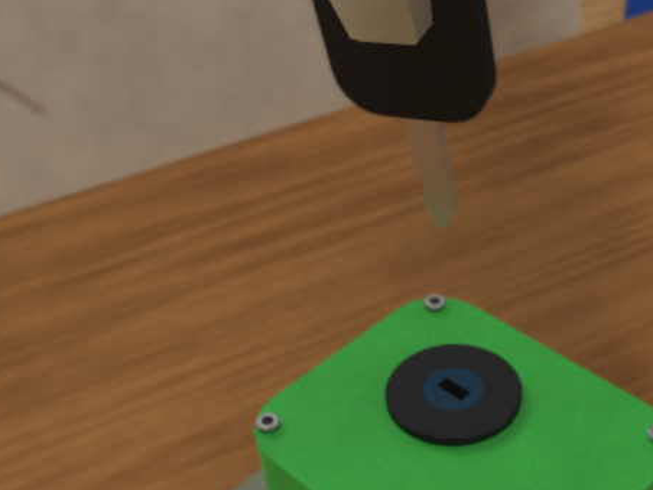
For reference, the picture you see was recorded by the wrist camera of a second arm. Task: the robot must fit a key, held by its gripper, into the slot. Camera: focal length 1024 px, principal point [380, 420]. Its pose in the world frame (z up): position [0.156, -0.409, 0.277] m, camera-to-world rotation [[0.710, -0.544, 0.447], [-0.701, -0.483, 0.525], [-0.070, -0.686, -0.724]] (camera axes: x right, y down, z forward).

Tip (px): [443, 222]
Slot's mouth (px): [453, 388]
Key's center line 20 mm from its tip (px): [422, 122]
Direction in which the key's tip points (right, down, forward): [0.21, 0.65, 0.73]
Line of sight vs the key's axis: 53°
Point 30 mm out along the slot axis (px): [450, 269]
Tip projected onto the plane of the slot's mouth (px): [448, 388]
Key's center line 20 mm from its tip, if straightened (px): [440, 117]

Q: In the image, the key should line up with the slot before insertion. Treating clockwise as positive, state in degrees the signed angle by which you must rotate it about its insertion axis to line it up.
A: +18°

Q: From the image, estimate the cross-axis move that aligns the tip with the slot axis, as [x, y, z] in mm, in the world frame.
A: [0.5, -0.8, 0.0]

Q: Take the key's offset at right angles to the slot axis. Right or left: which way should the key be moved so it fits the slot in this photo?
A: right

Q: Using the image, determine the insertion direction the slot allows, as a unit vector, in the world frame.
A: [0.00, 0.00, -1.00]

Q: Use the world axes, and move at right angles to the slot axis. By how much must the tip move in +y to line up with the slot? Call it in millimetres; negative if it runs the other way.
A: -1

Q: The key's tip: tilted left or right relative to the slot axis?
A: Right

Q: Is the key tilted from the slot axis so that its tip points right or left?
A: Right
